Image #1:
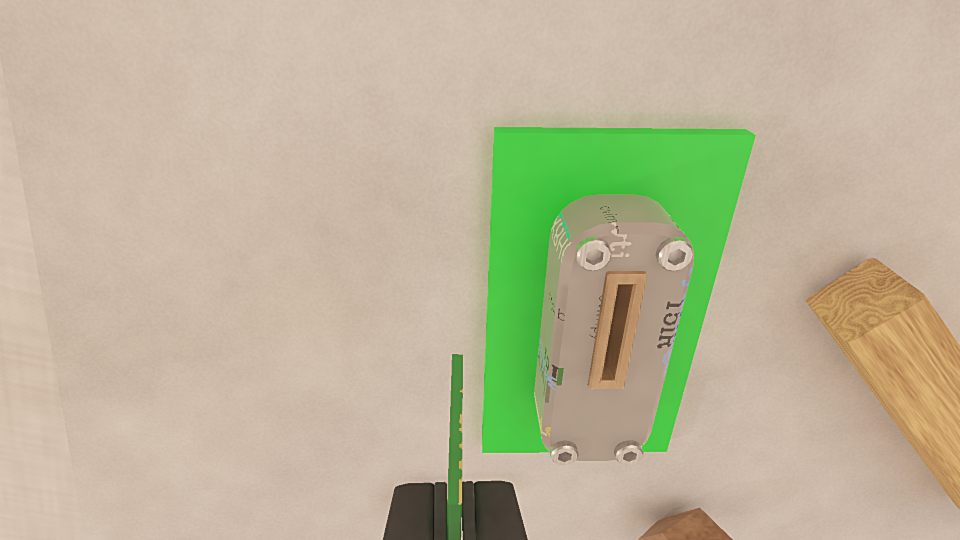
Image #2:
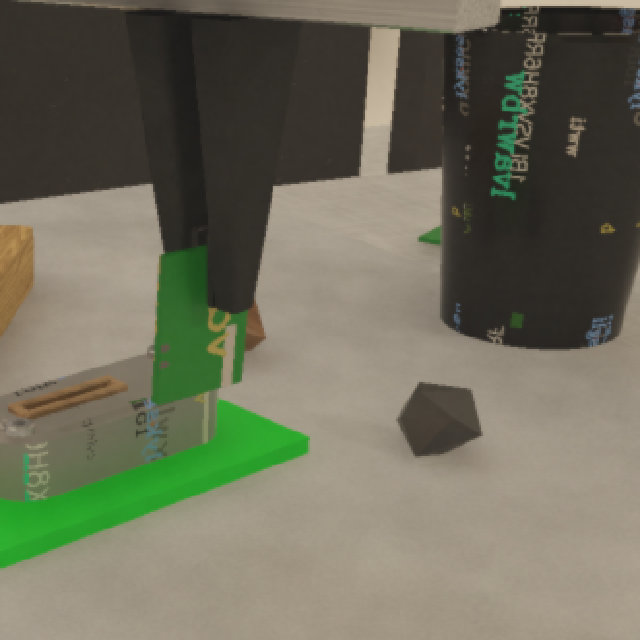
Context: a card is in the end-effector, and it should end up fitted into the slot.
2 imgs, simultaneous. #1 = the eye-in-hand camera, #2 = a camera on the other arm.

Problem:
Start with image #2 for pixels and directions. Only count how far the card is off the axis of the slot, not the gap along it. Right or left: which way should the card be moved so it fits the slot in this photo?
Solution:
left
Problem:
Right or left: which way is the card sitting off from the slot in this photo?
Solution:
right
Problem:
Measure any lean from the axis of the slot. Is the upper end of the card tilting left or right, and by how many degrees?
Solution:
Right, 2 degrees
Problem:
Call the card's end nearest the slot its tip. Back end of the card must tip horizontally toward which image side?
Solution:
Left
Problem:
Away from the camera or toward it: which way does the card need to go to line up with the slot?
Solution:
away
